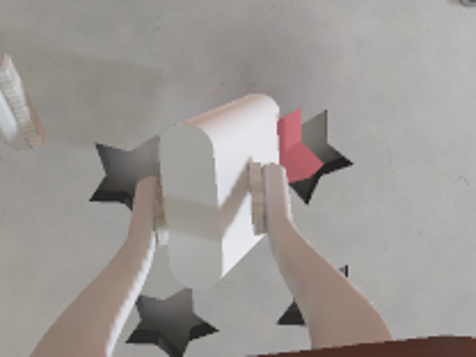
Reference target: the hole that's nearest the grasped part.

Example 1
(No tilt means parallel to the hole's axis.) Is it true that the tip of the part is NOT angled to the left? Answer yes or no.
yes

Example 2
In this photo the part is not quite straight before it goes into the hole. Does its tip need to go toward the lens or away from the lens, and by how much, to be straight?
Toward the lens, 13°

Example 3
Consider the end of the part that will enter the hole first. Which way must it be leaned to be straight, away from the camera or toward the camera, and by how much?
Toward the camera, 13°

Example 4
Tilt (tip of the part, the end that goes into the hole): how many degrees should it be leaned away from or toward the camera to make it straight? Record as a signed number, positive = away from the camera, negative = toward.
-13°

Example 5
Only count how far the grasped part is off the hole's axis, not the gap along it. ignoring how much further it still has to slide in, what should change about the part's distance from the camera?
make it farther

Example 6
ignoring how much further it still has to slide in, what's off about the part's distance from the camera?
it's too close

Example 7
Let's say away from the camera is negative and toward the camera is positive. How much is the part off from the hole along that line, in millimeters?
+8.1 mm

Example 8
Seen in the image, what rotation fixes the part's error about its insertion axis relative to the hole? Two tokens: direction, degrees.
anticlockwise 3

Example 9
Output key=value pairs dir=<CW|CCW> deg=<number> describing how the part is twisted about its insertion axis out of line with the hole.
dir=CW deg=3

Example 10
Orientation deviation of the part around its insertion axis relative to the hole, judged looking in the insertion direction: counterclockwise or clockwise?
clockwise

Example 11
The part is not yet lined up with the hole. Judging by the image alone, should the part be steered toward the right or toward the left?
Toward the right
